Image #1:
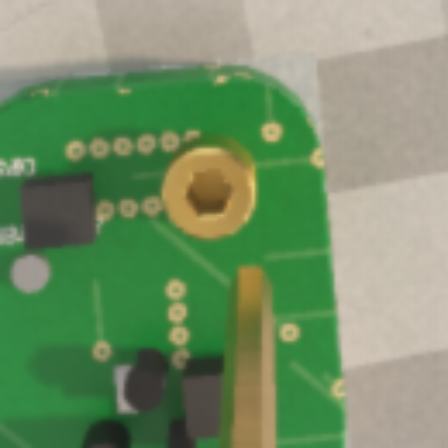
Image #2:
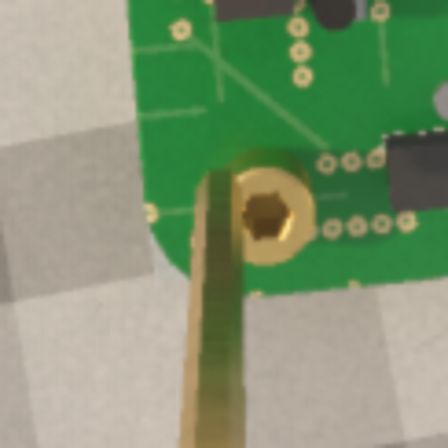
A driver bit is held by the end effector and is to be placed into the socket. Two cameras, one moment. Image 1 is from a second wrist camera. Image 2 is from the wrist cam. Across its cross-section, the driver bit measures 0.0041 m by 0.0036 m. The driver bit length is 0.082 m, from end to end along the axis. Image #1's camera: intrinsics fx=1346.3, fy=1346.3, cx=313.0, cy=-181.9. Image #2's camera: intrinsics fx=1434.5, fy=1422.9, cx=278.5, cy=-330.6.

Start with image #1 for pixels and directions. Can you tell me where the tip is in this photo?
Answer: [250, 285]
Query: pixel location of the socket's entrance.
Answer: [208, 195]
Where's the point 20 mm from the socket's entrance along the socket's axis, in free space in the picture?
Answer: [199, 264]
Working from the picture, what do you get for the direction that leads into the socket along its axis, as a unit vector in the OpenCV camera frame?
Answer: [-0.04, -0.02, 1.00]
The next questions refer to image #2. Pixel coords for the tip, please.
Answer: [219, 188]
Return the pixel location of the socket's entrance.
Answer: [265, 217]
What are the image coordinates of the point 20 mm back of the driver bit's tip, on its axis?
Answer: [216, 292]
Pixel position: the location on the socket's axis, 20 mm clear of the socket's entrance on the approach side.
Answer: [271, 317]
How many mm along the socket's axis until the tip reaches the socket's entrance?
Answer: 8.4 mm
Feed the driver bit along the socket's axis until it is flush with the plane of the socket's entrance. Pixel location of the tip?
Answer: [220, 154]
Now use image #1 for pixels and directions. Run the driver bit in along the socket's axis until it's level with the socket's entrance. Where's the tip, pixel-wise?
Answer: [251, 255]
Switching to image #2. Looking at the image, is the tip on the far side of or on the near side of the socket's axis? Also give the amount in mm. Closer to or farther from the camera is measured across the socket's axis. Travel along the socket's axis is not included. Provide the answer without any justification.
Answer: 6.3 mm to the near side
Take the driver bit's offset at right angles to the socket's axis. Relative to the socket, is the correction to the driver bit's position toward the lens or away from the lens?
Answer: Away from the lens
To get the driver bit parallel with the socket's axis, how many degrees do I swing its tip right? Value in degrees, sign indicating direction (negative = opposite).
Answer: 0
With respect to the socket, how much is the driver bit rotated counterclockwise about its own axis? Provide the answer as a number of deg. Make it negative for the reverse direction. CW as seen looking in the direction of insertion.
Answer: -6
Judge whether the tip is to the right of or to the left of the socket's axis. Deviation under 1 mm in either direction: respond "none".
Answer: Left
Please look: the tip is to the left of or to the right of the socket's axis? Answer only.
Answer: Left
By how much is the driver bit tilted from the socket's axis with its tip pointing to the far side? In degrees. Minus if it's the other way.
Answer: 0
